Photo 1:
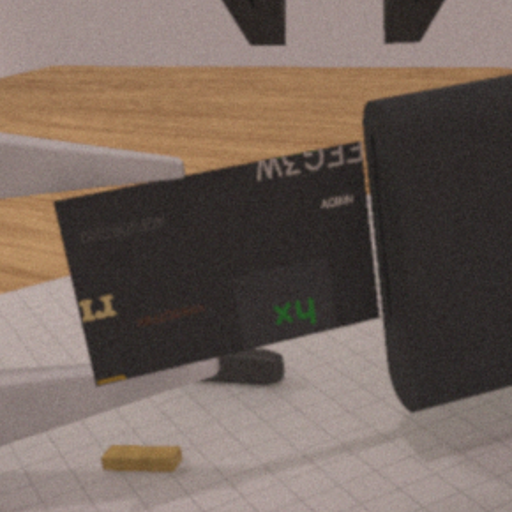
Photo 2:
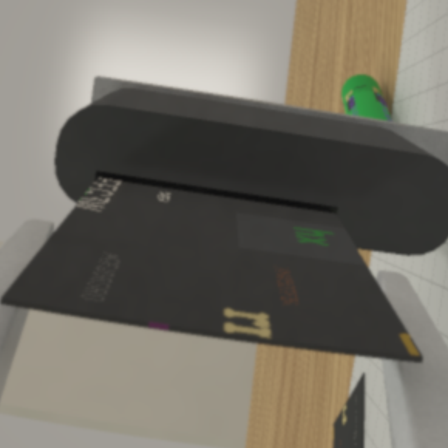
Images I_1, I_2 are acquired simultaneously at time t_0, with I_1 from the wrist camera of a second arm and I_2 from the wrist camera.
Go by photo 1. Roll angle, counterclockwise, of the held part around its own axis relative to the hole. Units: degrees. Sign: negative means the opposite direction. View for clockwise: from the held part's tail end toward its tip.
0

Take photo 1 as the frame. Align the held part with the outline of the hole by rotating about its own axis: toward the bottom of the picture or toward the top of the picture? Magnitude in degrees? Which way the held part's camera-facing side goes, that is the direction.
0 deg

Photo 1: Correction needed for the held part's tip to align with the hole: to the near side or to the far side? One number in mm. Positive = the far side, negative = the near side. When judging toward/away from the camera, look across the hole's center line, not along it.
0.1

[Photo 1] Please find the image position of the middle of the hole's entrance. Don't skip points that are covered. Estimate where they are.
(381, 229)

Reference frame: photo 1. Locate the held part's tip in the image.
(370, 232)

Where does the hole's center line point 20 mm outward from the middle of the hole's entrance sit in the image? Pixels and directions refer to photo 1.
(317, 243)

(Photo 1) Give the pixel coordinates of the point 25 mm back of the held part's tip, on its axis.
(289, 250)

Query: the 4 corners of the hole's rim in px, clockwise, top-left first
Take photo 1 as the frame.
(370, 133), (374, 135), (392, 319), (388, 316)

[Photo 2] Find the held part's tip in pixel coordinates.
(216, 198)

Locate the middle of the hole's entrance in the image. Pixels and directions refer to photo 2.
(216, 195)

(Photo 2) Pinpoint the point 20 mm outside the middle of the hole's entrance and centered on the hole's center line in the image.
(215, 214)

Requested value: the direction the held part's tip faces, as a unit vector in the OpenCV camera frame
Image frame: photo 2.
[-0.07, -0.16, 0.98]

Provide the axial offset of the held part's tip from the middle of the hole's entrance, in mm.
3.5

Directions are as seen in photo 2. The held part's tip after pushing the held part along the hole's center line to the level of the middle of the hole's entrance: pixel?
(217, 195)

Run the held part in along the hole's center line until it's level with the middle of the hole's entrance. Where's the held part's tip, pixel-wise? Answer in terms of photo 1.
(382, 230)

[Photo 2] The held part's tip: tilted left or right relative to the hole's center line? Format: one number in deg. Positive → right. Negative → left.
0

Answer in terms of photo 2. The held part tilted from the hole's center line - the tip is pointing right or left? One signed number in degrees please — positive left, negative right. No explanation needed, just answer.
0
